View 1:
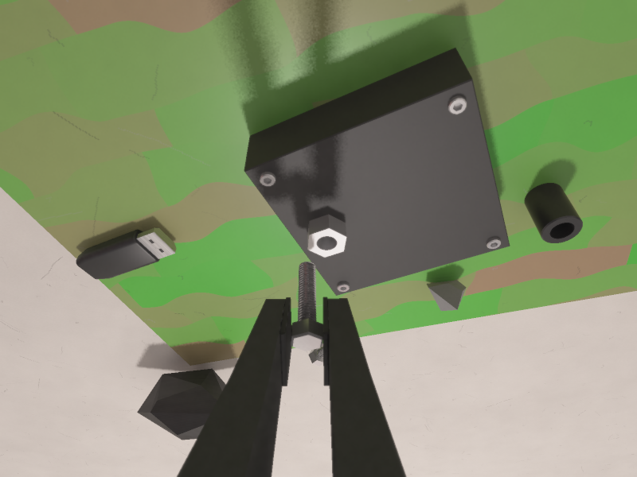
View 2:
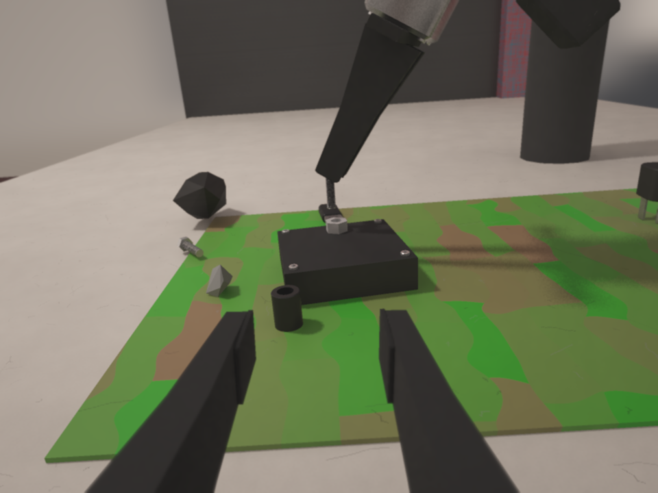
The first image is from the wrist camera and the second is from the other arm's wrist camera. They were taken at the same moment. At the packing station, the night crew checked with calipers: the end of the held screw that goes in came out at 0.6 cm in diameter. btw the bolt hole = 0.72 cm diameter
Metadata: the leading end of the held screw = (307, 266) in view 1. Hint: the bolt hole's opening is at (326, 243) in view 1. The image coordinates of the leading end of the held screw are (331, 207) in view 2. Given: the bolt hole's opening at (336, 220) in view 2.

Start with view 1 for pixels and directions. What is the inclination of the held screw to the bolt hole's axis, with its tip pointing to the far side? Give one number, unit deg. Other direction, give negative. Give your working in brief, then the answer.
Tip at (307, 266)
20 mm back along its center line: (307, 315)
If it were straight, that would be at (307, 315)
The difference has a component of 0.0 px to the far side
At about 1.81 px/mm, that's 0.0 / 1.81 = 0.0 mm
Its tail end leans asin(0.0 / 20) = 0° that way
Final answer: 0
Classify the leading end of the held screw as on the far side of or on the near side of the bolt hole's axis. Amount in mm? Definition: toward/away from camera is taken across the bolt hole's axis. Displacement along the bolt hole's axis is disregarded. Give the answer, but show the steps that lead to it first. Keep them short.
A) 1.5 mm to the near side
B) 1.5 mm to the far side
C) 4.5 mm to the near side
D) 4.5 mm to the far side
View 1: tip at (307, 266), bolt hole at (326, 243)
View 2: tip at (331, 207), bolt hole at (336, 220)
Let g be the gap along the axis, d the offset away from view 1's camera, and s the offset to the right in view 1
s ≈ -6.9 mm
In view 1 it looks 7.7 mm out along the axis: 0.73 g + 0.68 d + 0.02 s = 7.7
In view 2 it looks -2.5 mm across the axis (right is positive): -0.96 d - 0.27 s = -2.5
Solving: g = 6.5 mm, d = 4.5 mm
Final answer: D
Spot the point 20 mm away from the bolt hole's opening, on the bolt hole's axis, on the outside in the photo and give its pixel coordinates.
(328, 289)
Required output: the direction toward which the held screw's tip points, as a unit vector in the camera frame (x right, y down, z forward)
[-0.01, -0.72, 0.69]
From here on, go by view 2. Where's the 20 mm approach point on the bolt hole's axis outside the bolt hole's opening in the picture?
(334, 190)
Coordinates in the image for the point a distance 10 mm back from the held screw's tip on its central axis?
(330, 192)
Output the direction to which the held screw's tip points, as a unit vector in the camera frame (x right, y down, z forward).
[0.07, 0.93, 0.36]
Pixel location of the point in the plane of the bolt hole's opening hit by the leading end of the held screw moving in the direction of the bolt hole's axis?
(332, 217)
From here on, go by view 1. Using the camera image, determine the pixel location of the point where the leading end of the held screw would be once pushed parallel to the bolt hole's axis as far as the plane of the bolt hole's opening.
(307, 252)
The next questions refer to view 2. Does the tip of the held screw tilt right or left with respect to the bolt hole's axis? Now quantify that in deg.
0 degrees
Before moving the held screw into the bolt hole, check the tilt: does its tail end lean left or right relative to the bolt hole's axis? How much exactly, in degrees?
0 degrees
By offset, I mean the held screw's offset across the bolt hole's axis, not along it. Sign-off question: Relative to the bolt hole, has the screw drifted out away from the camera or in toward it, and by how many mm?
Out away from the camera, 7.9 mm
